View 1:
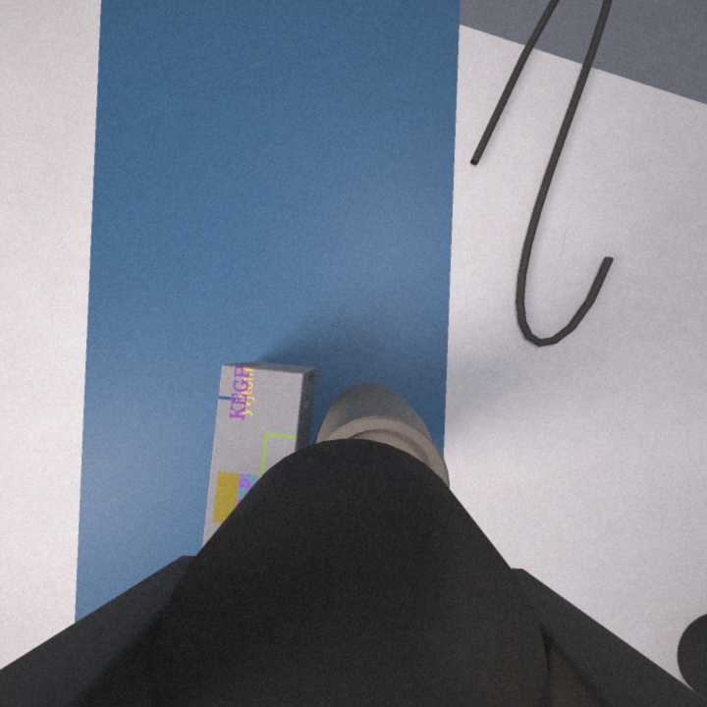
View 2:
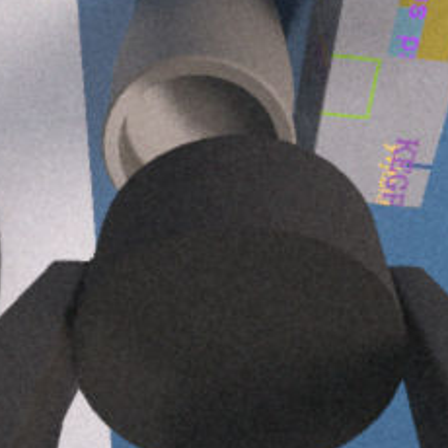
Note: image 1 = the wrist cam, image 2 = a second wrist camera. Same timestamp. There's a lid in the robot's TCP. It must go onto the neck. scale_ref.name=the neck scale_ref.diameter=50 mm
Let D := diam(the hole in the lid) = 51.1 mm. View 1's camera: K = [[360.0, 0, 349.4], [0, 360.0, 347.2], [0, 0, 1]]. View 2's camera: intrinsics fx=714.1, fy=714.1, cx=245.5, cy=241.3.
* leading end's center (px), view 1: x=350, y=564
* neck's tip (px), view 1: x=379, y=486
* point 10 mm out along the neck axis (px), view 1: x=381, y=498
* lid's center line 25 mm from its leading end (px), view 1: x=349, y=655
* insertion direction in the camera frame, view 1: [0.02, 0.01, 1.00]
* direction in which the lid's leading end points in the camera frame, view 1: [0.01, 0.05, 1.00]
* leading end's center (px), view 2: x=239, y=259
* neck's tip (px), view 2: x=199, y=152
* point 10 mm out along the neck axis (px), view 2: x=197, y=170
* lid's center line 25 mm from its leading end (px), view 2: x=239, y=345
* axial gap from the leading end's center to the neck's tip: 47.8 mm
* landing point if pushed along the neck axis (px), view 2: x=236, y=155
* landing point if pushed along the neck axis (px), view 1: x=352, y=483
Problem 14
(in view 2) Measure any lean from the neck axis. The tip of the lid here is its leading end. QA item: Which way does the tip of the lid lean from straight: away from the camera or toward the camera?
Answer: The tip leans 2° toward the camera.
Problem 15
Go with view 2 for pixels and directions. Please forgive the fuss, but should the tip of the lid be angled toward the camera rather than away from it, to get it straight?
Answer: No
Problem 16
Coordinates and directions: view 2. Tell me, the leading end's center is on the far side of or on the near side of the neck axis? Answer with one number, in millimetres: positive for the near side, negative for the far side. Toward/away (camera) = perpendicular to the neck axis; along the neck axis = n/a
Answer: -0.7
